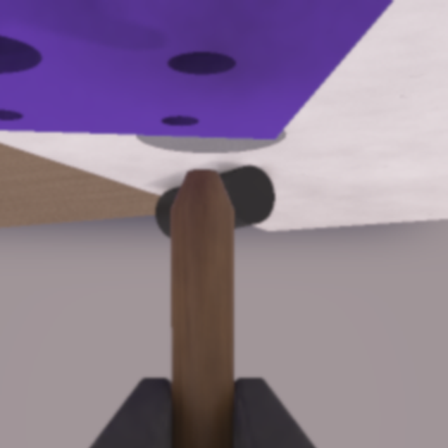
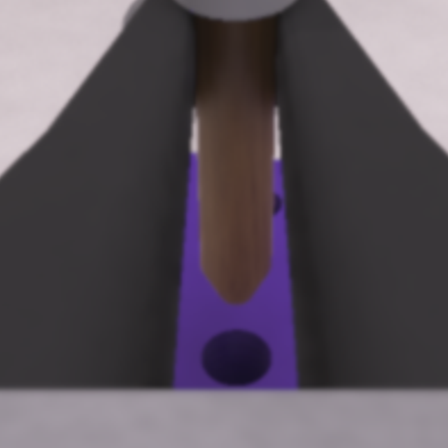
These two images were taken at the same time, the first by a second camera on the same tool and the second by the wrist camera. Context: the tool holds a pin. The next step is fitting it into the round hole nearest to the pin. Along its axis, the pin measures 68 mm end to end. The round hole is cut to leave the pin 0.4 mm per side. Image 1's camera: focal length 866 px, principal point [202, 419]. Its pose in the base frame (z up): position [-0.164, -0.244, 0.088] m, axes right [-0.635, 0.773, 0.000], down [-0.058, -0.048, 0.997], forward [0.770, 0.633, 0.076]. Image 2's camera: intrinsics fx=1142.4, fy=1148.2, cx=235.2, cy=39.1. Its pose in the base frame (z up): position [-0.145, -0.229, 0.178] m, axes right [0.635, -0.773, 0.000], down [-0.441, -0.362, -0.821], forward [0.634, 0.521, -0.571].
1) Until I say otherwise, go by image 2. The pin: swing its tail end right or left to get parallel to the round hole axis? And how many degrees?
0°

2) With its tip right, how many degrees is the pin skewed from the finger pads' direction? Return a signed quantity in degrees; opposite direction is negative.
0

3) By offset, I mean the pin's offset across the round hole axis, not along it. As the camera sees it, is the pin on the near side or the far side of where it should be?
the near side

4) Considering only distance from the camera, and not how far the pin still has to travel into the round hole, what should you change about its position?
Move it farther from the camera
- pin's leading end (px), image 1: [202, 172]
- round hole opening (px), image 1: [201, 63]
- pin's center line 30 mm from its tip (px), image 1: [202, 370]
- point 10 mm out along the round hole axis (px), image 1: [201, 130]
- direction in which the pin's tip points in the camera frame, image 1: [0.00, -1.00, -0.07]
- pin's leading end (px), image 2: [236, 292]
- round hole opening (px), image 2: [236, 357]
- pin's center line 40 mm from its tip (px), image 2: [235, 52]
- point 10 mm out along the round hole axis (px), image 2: [236, 310]
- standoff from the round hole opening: 16.8 mm
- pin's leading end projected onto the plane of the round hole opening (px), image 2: [236, 373]
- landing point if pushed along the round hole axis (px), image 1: [202, 57]
